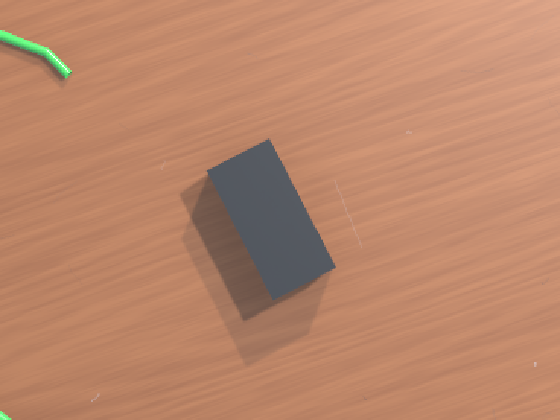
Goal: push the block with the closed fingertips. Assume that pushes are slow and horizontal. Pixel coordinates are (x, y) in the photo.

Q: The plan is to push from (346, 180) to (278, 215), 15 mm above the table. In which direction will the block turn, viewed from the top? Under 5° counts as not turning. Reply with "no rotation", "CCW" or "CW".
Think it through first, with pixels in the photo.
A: In the photo, it goes mostly left.
The center of mass is at (271, 219).
The push's line passes through the center of mass.
Pushing left, through the center of mass, slides it with almost no turn.
Answer: no rotation
